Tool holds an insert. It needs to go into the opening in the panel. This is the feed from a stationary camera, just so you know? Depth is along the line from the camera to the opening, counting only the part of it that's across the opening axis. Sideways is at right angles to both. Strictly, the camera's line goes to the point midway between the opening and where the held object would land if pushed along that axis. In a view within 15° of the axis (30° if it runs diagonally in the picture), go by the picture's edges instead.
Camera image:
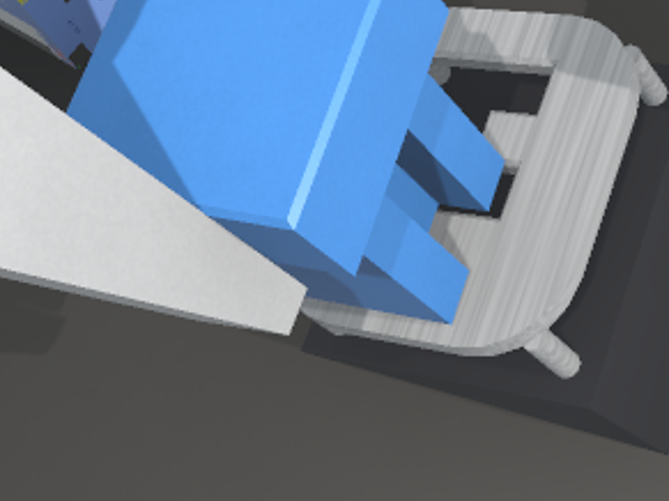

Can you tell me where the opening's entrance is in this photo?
[452, 130]
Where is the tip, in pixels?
[403, 229]
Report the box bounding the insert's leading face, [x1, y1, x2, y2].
[310, 144, 496, 321]
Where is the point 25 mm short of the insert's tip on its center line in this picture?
[338, 172]
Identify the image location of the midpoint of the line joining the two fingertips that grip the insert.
[319, 157]
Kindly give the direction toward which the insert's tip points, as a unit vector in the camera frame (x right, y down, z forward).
[0.25, 0.42, 0.87]
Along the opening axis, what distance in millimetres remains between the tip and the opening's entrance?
3.2 mm
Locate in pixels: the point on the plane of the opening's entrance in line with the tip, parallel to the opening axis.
[411, 236]
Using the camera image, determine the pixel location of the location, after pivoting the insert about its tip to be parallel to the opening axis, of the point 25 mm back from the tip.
[327, 165]
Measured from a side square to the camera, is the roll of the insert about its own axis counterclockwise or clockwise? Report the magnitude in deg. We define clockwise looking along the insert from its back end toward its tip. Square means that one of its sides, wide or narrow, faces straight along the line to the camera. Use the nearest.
27° counterclockwise
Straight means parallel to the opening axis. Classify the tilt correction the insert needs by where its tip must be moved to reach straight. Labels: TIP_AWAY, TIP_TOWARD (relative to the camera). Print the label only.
TIP_TOWARD
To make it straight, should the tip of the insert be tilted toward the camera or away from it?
The tip should be tilted 6° toward the camera.
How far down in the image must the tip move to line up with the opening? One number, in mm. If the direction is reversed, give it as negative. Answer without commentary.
-19.0
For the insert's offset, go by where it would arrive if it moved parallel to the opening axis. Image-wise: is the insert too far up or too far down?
Too far down
